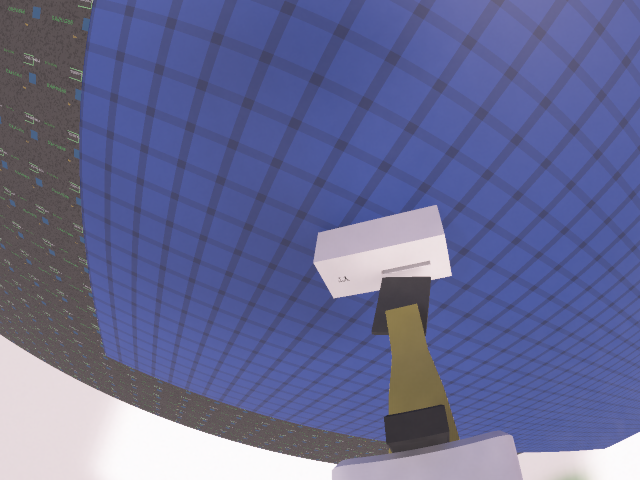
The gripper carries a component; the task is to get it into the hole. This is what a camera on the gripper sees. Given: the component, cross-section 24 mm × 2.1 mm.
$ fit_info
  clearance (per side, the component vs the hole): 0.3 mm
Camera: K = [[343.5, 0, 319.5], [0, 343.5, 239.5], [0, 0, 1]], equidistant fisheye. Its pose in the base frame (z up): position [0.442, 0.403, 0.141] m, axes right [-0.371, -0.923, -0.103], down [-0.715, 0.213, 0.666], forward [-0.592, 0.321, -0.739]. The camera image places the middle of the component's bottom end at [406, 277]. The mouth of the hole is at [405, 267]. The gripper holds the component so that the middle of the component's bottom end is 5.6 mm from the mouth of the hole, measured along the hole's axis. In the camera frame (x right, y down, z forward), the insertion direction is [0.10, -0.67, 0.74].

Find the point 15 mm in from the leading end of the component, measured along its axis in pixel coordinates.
[403, 302]
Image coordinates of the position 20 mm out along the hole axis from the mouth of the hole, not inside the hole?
[408, 299]
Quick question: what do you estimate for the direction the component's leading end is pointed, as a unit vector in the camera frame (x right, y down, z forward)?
[0.26, -0.69, 0.67]
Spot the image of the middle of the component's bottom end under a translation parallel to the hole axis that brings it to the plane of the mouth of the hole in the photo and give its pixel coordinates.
[405, 269]
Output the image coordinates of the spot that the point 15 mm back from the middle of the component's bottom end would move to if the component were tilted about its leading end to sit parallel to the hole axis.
[408, 302]
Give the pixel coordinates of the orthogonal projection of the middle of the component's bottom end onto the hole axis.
[406, 276]
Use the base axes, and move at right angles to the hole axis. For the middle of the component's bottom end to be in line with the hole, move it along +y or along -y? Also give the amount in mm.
-y, 0.3 mm
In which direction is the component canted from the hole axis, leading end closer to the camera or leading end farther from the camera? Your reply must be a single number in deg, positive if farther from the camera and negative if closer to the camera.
-1.4
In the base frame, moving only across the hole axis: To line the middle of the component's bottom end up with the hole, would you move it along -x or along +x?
+x
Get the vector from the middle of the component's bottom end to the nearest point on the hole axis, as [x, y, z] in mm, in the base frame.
[1.2, -0.3, 0.0]
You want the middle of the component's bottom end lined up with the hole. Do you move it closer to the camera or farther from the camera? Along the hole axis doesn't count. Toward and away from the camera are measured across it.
Closer
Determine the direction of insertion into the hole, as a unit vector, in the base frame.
[0.00, 0.00, -1.00]
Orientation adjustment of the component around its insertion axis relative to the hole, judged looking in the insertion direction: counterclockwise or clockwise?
counterclockwise
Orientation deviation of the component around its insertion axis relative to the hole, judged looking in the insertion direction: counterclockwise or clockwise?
clockwise
